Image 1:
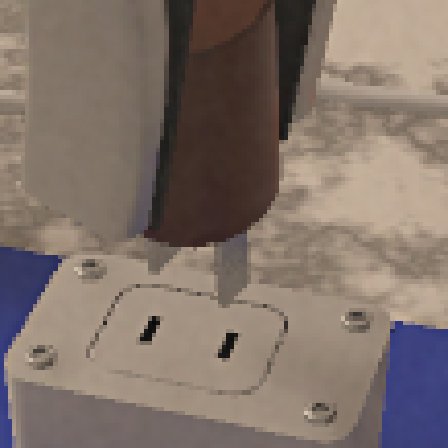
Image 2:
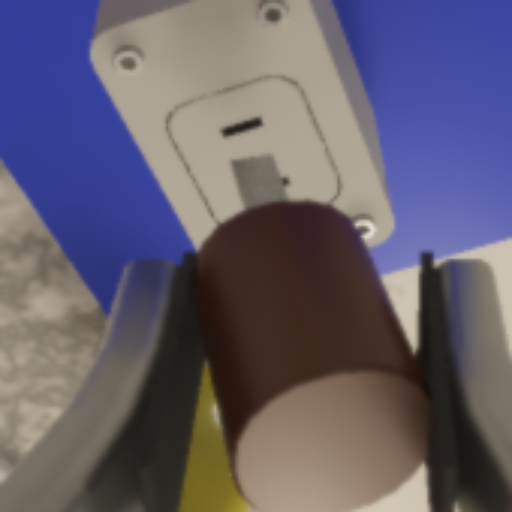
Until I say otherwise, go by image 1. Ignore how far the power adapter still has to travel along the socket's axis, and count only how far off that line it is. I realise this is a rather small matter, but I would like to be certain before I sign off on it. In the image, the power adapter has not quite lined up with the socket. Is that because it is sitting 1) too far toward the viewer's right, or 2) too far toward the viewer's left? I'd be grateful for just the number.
1
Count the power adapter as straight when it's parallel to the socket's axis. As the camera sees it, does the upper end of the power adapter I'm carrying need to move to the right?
Yes
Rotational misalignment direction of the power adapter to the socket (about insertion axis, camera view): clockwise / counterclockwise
clockwise
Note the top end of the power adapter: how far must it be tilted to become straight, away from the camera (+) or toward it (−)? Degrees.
10°
